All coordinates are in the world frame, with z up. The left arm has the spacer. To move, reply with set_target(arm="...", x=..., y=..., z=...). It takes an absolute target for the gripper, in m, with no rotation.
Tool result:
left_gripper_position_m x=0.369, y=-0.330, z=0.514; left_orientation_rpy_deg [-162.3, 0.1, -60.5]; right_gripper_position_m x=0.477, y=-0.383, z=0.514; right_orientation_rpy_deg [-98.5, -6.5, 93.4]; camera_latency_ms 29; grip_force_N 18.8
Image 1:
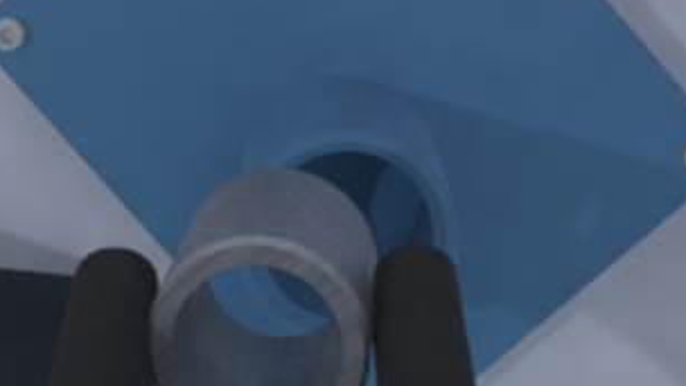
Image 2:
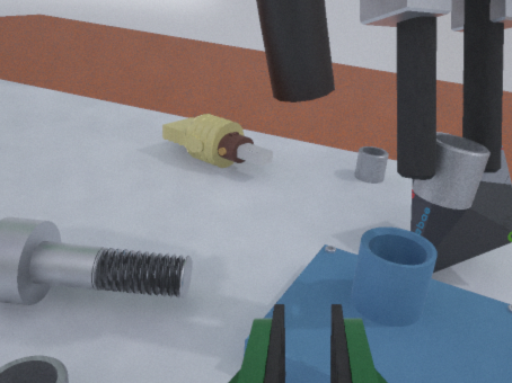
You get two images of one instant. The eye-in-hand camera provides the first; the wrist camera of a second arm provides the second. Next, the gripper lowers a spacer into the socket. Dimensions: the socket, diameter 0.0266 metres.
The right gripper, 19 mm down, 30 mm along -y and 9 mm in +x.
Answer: set_target(arm="right", x=0.486, y=-0.413, z=0.495)
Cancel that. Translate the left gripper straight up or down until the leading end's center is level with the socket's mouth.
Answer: set_target(arm="left", x=0.369, y=-0.330, z=0.486)
